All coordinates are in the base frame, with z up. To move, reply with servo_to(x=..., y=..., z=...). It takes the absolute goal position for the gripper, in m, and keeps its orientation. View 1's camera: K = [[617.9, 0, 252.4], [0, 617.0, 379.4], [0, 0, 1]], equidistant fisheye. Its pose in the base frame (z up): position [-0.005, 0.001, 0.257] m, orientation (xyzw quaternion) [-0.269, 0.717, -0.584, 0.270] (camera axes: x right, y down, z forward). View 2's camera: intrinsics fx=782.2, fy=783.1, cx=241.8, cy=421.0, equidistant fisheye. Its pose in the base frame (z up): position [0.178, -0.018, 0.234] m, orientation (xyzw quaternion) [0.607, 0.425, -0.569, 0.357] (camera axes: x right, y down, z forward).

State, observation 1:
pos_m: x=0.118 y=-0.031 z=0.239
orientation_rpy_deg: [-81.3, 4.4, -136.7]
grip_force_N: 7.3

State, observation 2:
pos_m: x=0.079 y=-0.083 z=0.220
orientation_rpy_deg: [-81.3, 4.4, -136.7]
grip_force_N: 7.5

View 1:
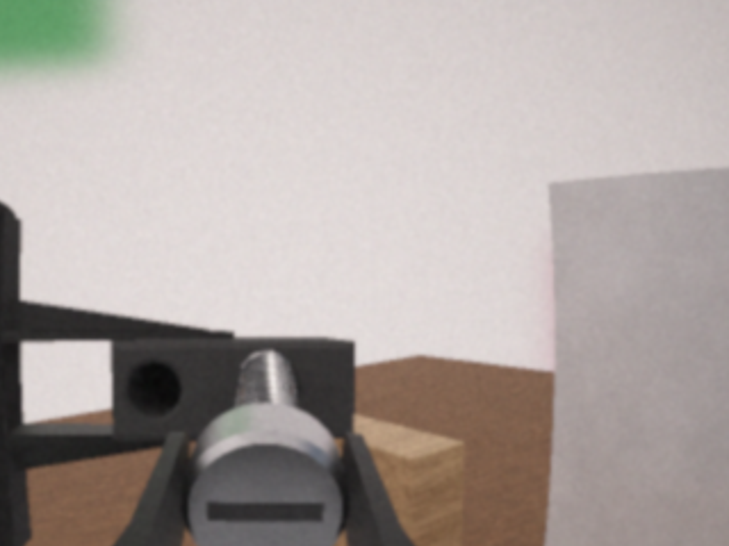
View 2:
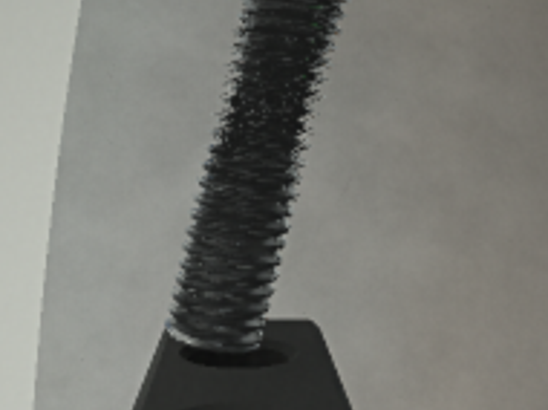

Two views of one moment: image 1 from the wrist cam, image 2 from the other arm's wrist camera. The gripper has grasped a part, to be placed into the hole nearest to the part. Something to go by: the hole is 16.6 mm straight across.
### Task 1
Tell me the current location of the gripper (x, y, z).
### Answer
x=0.079 y=-0.083 z=0.220

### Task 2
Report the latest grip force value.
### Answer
7.5 N

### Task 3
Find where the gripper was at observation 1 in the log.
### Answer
x=0.118 y=-0.031 z=0.239
